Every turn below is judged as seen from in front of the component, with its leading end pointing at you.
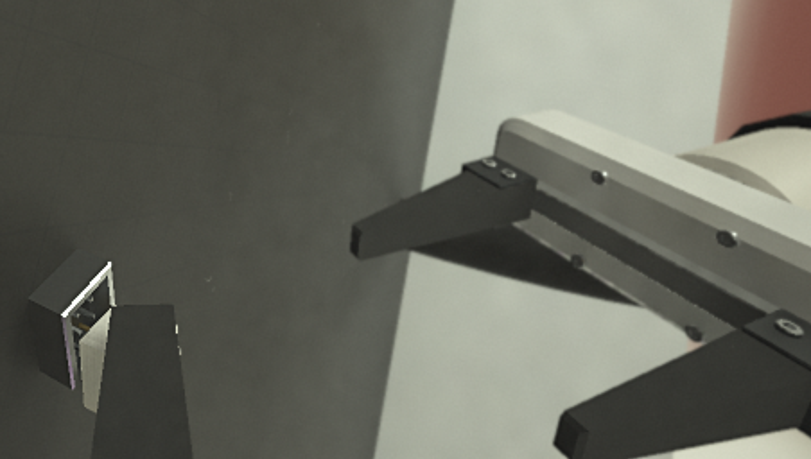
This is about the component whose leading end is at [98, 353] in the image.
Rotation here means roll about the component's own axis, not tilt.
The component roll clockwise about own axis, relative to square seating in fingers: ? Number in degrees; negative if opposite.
-7
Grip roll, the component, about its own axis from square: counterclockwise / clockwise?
Counterclockwise
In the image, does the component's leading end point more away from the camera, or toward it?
Away
